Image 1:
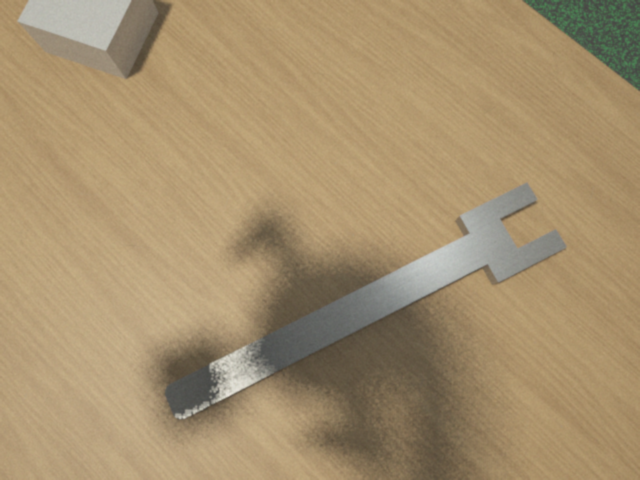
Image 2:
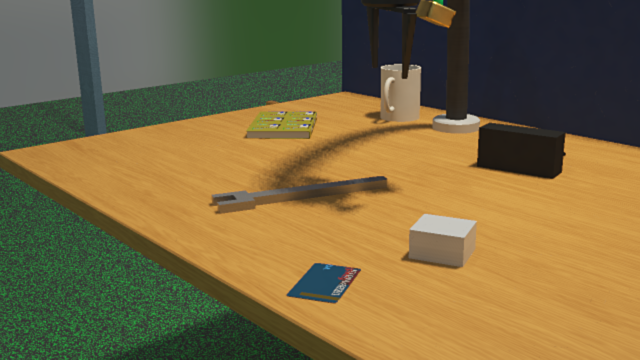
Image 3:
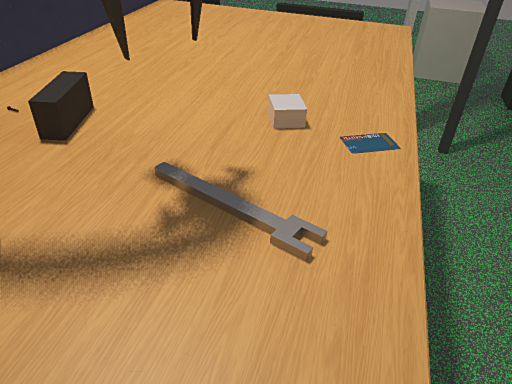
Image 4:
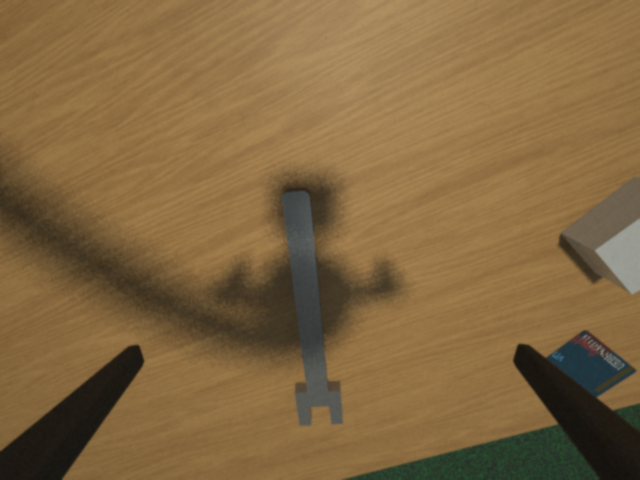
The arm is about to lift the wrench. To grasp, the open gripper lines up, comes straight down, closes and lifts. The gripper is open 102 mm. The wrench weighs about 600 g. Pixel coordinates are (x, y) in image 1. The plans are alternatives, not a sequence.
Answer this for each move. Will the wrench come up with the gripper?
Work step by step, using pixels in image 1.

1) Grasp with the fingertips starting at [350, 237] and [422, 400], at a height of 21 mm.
Way in: clear.
Between the pads: nothing. They close 8 mm short of it.
Answer: No.

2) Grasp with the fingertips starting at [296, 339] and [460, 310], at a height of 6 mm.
Way in: a finger hits the wrench at [294, 334].
Answer: No.

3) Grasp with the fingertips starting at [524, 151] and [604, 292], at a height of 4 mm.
Way in: clear.
Between the pads: nothing. They close 7 mm to the side of it.
Answer: No.
